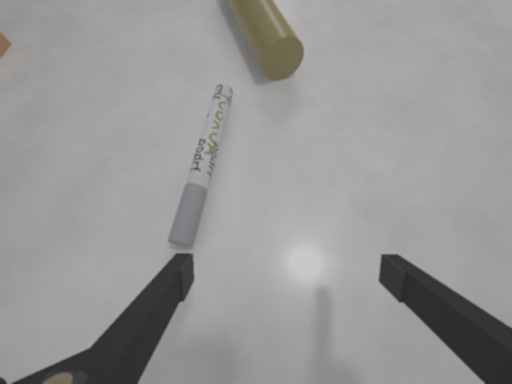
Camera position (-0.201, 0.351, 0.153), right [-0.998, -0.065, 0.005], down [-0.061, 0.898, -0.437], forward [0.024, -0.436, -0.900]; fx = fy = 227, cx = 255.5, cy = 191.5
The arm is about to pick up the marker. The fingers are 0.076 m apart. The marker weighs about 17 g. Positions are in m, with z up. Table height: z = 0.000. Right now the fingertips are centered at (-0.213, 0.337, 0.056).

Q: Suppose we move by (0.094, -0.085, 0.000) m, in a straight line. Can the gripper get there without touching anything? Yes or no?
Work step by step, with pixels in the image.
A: Path of the gripper's tip: (286, 267) to (127, 104)
Height above the table: 0.056 m to 0.056 m
Nothing is in the way.
Answer: Yes
